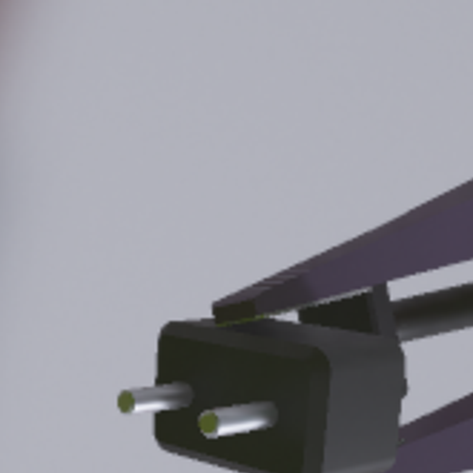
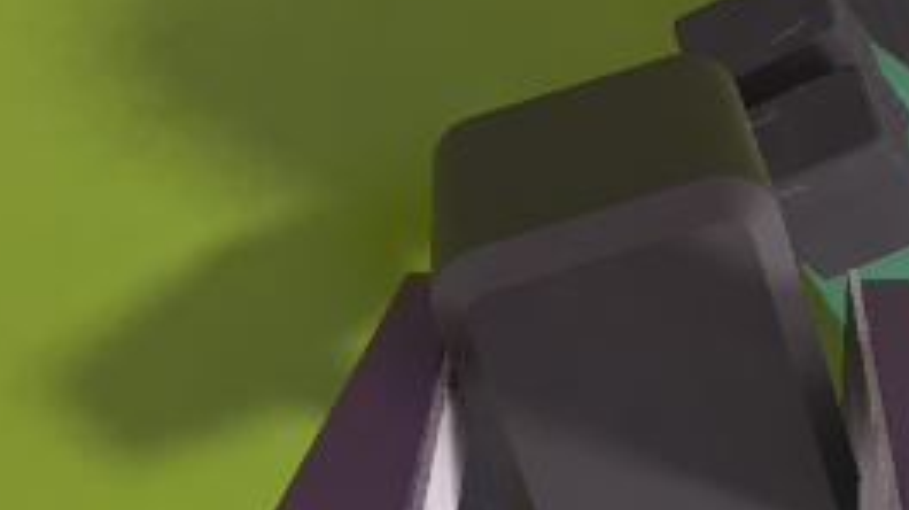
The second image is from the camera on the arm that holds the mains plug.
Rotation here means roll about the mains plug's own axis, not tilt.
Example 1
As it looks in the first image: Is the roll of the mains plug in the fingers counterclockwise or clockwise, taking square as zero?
clockwise
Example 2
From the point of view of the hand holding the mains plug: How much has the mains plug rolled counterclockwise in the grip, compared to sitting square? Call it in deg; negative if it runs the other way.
+16.6
